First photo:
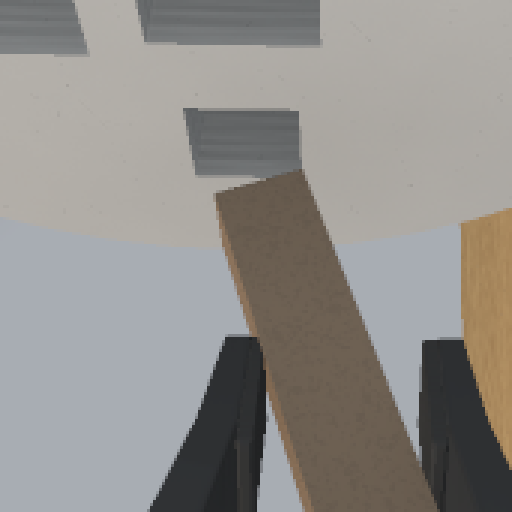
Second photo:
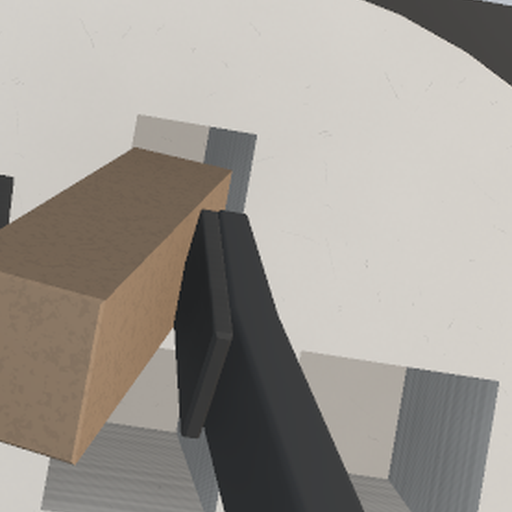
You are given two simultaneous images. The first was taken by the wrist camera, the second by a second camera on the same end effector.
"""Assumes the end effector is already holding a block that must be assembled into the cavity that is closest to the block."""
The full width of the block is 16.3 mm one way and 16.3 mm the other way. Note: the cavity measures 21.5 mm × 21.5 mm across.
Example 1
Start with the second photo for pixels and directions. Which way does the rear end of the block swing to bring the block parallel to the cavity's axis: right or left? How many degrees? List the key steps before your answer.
Tip at (174, 207)
50 mm back along its center line: (88, 287)
If it were straight, that would be at (233, 301)
The difference has a component of 141.7 px left
At about 8.23 px/mm, that's 141.7 / 8.23 = 17.2 mm
Its rear end leans asin(17.2 / 50) = 20° that way, so its tip points right
So: 20° right
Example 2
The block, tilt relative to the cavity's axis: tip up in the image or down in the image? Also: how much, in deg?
1° down
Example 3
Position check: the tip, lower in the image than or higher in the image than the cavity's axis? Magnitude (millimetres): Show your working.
Tip at (174, 207), cavity at (186, 185)
Gap along the axis ≈ 14.7 mm
Pushed straight in, it lands at (162, 188)
Its miss has a component of 2.7 px down in the image
Scale that way ≈ 5.78 px/mm
Offset = 2.7 / 5.78 = 0.5 mm
So: 0.5 mm lower
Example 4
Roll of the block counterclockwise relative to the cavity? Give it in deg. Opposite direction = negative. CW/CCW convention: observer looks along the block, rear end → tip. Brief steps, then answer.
Across its tip, its midline runs from (126, 195) to (223, 219)
Matched to the cavity, that would run from (126, 195) to (223, 219)
So it's rolled about 0°
So: 0
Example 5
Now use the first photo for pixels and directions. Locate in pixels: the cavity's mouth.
(245, 144)
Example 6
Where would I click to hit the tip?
(261, 206)
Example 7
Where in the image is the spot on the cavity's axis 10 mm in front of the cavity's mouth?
(240, 188)
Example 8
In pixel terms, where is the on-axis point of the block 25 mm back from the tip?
(302, 323)
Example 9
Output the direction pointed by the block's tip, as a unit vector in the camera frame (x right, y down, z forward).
[-0.34, -0.71, 0.62]
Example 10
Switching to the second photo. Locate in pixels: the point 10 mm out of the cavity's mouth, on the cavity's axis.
(196, 197)
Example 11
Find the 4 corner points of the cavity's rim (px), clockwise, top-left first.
(137, 114), (257, 134), (235, 256), (115, 236)
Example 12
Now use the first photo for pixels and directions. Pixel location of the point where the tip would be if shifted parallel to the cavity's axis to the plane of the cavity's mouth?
(266, 141)
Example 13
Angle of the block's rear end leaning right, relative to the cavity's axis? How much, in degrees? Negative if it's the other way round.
20
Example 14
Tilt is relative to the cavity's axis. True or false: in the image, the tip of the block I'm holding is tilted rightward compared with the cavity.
False
